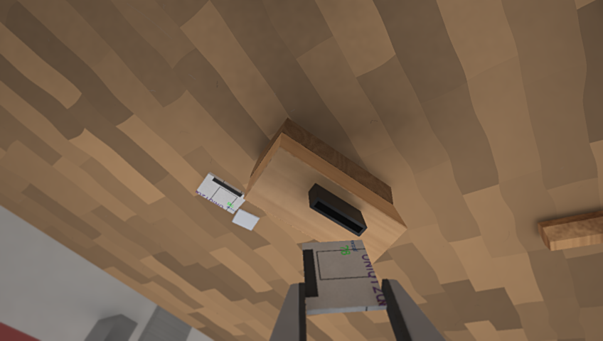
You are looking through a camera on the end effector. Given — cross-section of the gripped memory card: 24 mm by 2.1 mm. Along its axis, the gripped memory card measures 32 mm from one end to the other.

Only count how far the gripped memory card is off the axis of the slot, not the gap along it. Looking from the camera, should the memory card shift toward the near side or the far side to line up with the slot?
Near side
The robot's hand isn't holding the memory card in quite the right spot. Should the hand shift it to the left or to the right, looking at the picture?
It should shift it to the right.
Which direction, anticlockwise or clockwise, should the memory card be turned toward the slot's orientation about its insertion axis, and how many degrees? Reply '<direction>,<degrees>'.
clockwise,37
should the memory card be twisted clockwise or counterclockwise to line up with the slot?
clockwise
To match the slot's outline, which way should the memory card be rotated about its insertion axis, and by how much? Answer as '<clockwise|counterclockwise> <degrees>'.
clockwise 37
